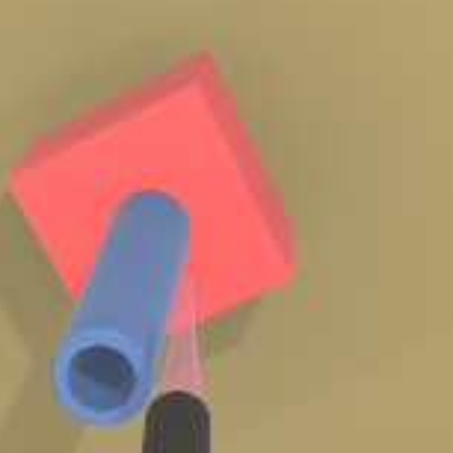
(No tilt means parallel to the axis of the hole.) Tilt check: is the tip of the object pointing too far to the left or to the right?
left

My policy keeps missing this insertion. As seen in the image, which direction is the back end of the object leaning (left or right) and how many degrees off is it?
Right, 4 degrees

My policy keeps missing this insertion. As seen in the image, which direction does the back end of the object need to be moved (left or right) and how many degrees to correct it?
Left, 4 degrees

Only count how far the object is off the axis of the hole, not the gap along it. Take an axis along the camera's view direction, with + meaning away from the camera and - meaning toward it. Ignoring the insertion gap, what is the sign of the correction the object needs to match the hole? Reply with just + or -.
+

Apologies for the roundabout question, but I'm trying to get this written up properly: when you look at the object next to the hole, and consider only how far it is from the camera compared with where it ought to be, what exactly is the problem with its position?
It's too close to the camera

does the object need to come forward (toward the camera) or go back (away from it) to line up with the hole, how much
back, 17 mm

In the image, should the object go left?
Yes

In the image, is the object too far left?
No
